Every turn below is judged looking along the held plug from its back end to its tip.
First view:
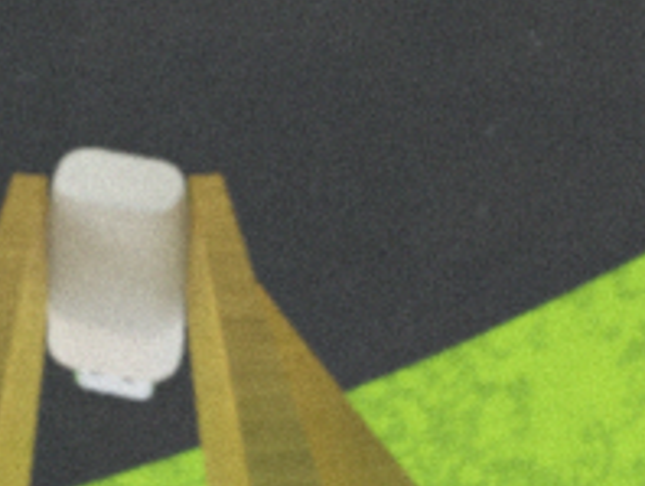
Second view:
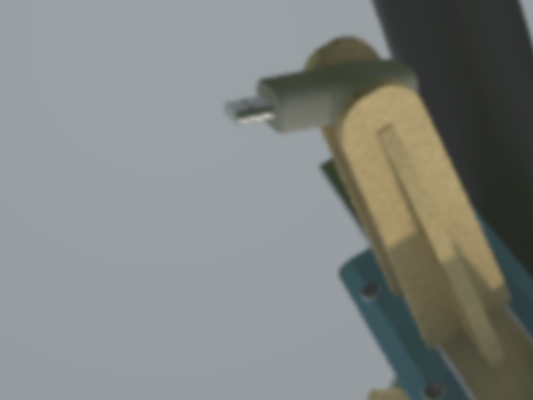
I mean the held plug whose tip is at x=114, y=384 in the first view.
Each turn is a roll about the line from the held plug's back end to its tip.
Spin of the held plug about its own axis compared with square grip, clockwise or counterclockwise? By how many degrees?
14 degrees clockwise

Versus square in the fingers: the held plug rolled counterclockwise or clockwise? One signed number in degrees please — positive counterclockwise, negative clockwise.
-14
